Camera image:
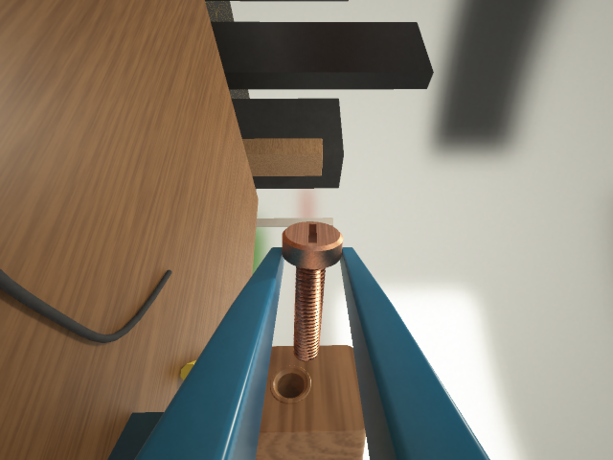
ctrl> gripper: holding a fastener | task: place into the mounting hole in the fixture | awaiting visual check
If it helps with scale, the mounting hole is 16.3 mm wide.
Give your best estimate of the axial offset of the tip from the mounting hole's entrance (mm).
8.2
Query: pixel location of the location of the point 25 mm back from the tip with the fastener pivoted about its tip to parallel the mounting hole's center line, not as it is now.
[305, 321]
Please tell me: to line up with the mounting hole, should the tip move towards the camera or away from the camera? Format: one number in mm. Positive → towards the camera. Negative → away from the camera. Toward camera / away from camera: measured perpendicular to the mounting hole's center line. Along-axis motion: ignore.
14.4
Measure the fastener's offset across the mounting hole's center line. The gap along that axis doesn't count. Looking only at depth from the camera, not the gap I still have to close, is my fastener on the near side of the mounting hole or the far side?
It's on the far side.
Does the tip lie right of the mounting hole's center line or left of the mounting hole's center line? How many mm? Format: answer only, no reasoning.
9.8 mm right
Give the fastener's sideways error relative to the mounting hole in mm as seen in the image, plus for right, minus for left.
+9.8 mm
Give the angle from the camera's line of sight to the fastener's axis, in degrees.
41
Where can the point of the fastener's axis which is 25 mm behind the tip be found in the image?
[307, 321]
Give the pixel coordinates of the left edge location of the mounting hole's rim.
[276, 383]
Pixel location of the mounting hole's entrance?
[290, 382]
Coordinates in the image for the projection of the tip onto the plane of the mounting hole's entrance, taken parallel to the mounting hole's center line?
[306, 361]
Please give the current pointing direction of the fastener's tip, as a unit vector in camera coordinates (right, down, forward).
[-0.05, 0.89, 0.44]
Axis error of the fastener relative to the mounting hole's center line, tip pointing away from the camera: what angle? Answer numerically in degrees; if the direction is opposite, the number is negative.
0
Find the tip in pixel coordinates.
[306, 351]
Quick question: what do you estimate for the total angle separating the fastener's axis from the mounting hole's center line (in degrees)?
3
